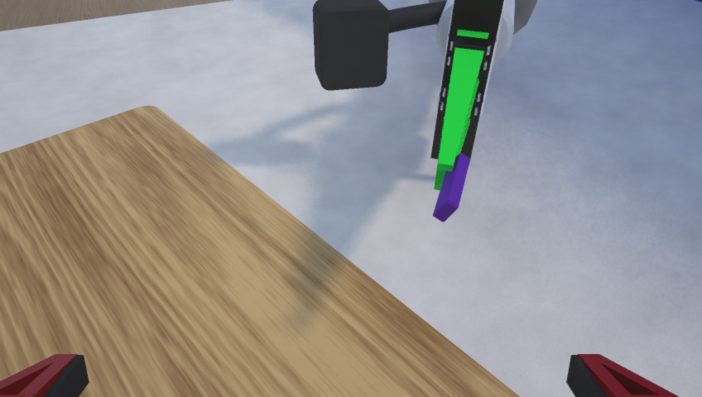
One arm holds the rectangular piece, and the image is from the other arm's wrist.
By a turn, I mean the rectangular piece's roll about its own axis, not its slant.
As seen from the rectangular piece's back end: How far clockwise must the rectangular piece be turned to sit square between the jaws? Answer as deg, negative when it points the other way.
+27

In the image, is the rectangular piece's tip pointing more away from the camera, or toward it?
toward

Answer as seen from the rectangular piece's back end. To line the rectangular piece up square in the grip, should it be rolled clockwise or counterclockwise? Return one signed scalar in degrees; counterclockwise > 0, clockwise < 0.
-27

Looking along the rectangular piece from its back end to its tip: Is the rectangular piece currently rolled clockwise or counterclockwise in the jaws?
counterclockwise

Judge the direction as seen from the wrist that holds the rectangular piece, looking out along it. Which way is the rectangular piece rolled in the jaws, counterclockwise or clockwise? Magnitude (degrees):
27° counterclockwise
